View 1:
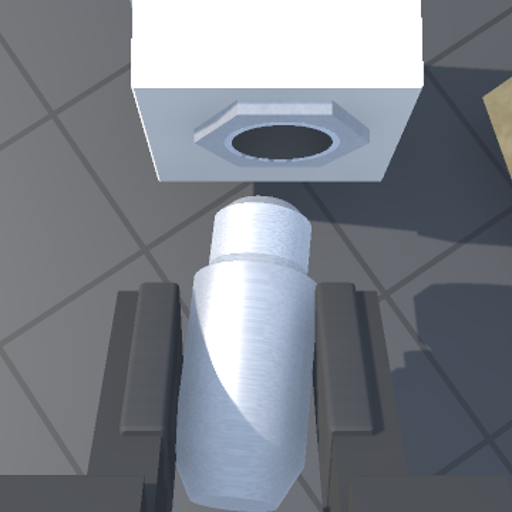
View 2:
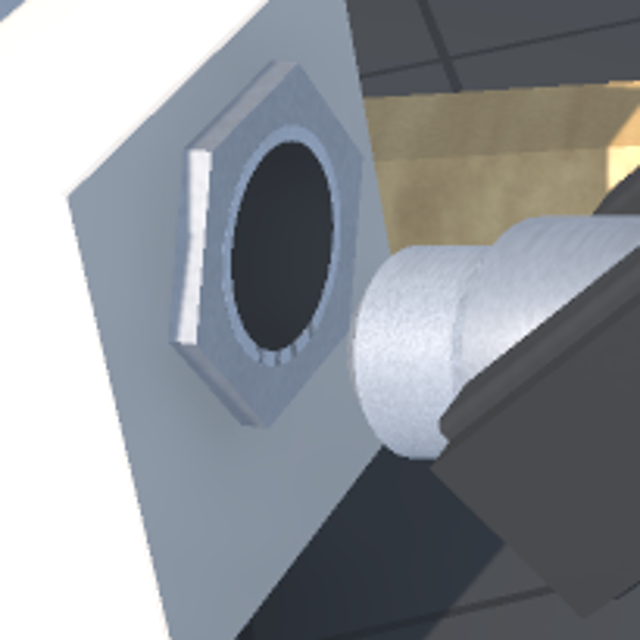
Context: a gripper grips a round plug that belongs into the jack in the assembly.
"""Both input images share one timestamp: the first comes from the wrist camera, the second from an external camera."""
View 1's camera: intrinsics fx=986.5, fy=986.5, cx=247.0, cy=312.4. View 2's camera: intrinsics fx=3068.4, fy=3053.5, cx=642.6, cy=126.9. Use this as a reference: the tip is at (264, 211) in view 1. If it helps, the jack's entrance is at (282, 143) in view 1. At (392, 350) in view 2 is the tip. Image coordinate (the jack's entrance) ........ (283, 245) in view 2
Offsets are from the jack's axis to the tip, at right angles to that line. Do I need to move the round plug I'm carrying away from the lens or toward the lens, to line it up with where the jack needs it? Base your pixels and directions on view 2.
I need to move it toward the lens.
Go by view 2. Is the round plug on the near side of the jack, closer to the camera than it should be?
No
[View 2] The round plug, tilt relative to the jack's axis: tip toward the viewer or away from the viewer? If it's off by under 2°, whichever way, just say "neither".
away
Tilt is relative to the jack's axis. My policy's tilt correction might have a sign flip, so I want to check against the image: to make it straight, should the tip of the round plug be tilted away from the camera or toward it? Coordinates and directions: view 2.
The tip should be tilted toward the camera.
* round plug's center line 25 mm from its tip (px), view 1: (249, 347)
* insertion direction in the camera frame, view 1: [0.00, -0.98, 0.17]
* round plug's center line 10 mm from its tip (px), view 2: (497, 353)
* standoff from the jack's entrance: 10 mm
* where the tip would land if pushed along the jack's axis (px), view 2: (281, 337)
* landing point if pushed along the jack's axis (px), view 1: (264, 156)
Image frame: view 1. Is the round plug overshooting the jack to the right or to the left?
left
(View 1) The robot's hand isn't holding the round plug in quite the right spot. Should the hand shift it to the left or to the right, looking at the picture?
It should shift it to the right.
